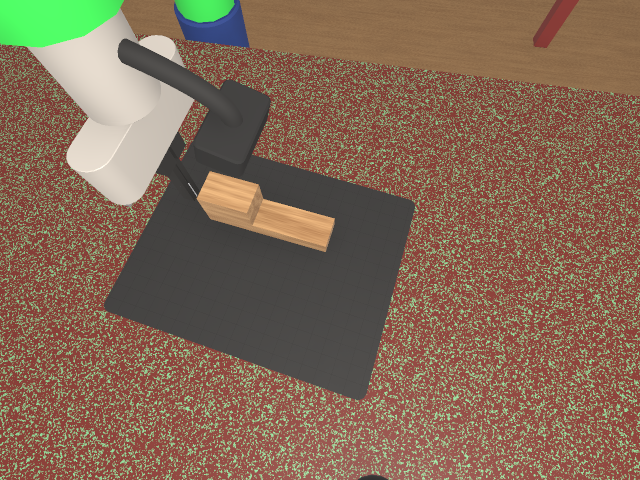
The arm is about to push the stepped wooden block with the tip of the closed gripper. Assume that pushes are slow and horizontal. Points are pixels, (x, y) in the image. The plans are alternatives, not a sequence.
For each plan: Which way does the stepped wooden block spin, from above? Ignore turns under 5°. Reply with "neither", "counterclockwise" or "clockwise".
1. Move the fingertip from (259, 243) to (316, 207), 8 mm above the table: counterclockwise
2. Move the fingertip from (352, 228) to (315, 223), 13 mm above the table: neither
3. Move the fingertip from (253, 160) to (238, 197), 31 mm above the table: counterclockwise
